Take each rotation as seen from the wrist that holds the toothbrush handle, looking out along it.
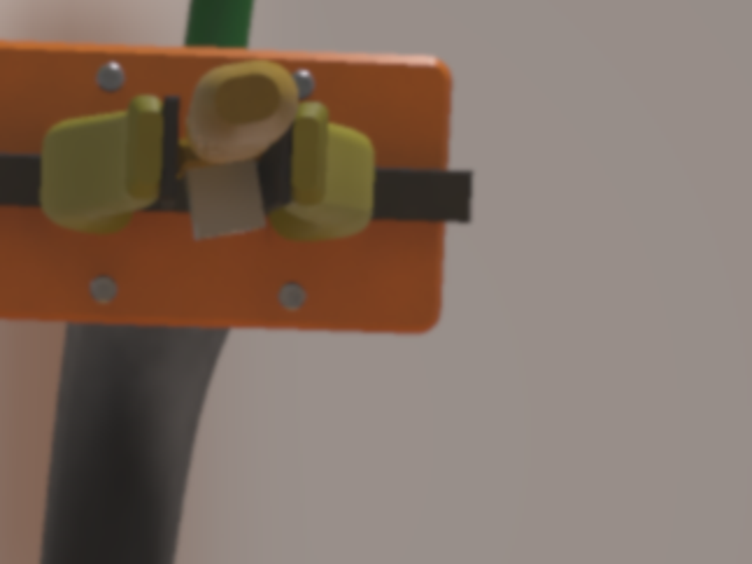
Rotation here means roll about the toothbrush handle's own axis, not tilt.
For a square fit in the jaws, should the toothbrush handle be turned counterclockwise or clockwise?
counterclockwise
